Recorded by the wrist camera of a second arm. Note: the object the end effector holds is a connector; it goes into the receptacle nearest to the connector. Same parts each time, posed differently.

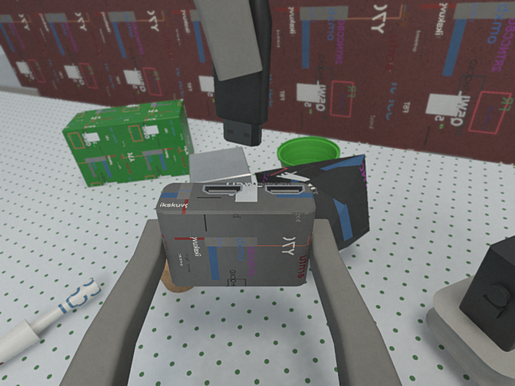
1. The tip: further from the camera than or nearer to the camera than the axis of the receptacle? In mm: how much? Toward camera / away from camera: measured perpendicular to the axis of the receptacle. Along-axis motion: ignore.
0.9 mm nearer
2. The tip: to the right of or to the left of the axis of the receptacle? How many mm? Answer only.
8.0 mm right
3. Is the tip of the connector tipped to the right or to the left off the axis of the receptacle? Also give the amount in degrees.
1.1 deg left
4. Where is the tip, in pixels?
x=241, y=141
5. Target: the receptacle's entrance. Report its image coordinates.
x=222, y=189

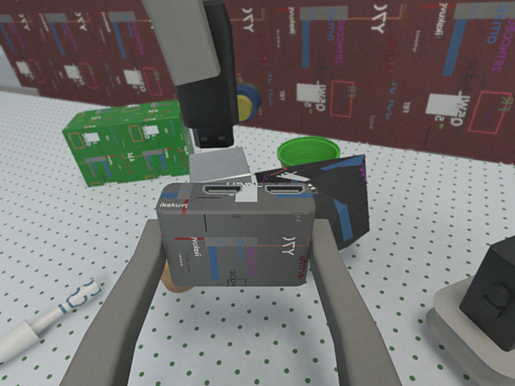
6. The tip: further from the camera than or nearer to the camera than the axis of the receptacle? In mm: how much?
0.3 mm nearer
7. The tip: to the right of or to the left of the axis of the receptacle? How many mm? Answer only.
1.6 mm left
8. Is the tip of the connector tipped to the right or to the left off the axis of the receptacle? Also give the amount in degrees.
3.0 deg right
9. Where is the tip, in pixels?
x=214, y=145
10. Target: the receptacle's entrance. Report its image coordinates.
x=222, y=189

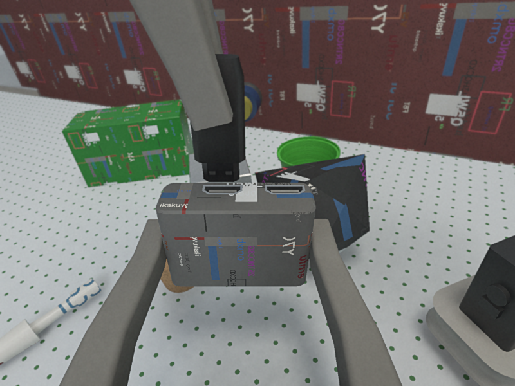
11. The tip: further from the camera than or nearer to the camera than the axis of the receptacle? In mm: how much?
0.0 mm
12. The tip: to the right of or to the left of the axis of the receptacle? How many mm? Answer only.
0.0 mm
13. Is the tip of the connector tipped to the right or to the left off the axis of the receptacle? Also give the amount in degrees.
0.0 deg
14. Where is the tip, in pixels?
x=221, y=179
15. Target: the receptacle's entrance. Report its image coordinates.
x=222, y=189

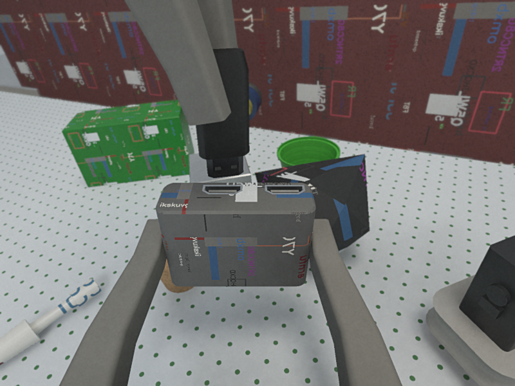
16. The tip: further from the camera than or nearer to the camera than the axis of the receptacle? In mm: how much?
1.6 mm further
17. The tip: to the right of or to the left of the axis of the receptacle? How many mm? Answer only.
1.7 mm right
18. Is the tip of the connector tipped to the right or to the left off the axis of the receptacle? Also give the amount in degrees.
0.0 deg
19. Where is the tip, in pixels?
x=225, y=174
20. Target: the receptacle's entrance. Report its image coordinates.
x=222, y=189

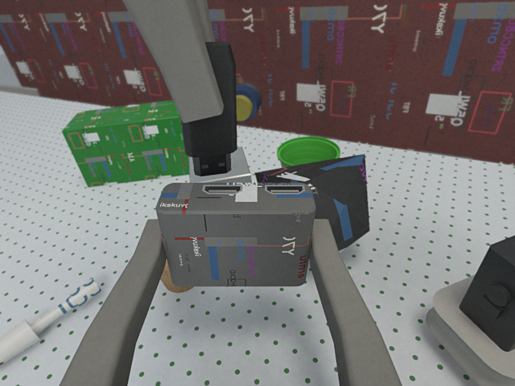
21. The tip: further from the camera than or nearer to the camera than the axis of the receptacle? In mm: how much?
0.4 mm nearer
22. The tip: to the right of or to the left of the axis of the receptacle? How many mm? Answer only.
3.1 mm left
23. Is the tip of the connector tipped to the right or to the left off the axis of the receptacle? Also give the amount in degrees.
0.7 deg left
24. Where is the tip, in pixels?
x=213, y=172
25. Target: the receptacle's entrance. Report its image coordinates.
x=222, y=189

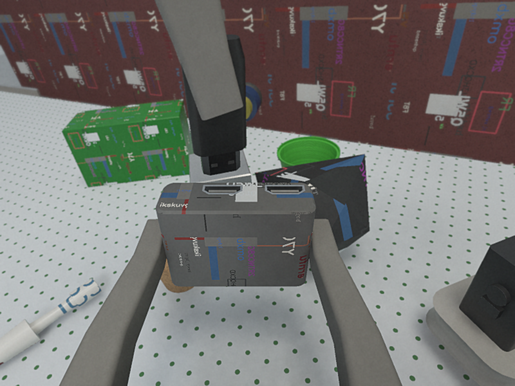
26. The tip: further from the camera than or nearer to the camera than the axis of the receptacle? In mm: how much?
3.6 mm nearer
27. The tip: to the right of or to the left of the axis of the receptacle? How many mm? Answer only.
0.4 mm right
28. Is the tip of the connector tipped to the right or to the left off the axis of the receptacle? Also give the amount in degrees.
0.4 deg right
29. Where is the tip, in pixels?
x=222, y=170
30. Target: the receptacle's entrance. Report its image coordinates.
x=222, y=189

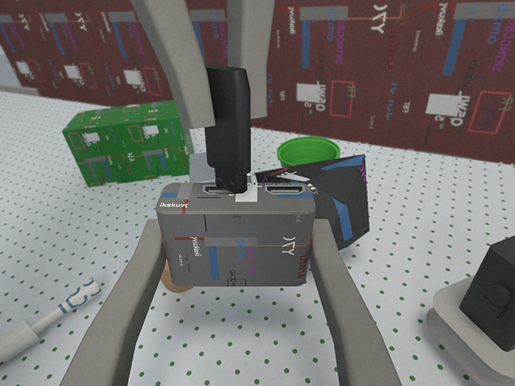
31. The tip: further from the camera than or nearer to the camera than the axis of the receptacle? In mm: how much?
0.4 mm nearer
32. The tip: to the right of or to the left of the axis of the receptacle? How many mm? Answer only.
2.9 mm right
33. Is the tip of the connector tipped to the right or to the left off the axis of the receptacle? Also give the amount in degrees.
0.4 deg left
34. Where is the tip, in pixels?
x=229, y=188
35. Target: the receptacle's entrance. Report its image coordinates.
x=222, y=189

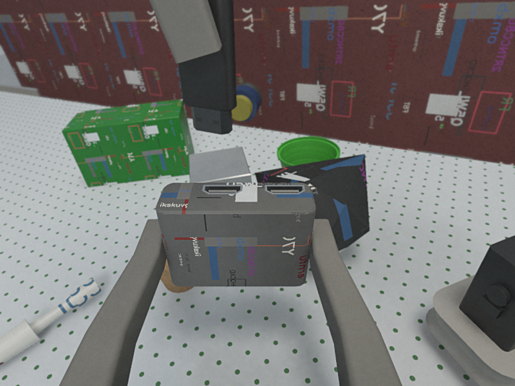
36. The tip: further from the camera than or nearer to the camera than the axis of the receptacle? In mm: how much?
0.9 mm nearer
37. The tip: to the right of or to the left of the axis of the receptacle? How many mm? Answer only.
2.3 mm left
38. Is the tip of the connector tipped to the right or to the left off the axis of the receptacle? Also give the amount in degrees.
0.0 deg
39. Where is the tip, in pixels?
x=211, y=130
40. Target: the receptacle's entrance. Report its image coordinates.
x=222, y=189
